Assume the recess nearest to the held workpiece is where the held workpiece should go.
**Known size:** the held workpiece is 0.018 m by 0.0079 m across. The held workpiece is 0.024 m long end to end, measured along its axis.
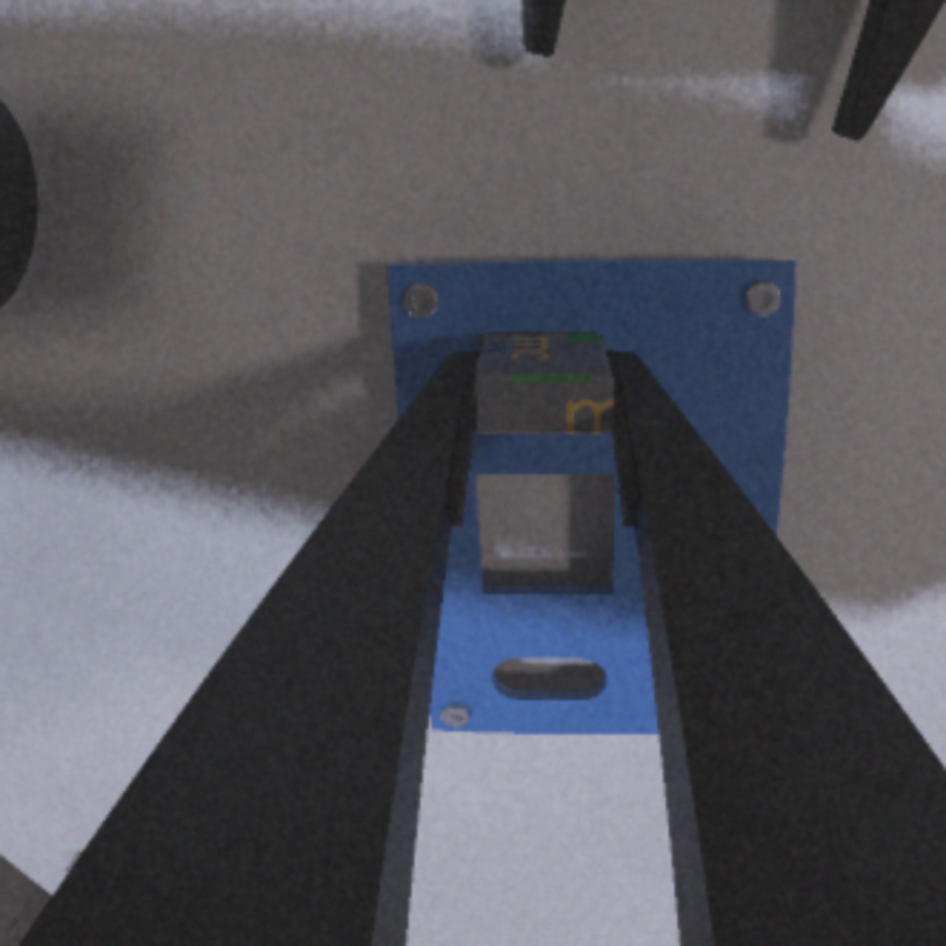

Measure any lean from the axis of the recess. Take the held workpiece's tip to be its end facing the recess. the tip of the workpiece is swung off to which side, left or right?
left
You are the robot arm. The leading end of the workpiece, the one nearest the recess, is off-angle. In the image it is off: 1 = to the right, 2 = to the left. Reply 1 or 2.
2
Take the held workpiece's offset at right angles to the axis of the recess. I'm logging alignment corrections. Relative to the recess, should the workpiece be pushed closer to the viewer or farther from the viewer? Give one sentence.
It should be pushed farther from the viewer.
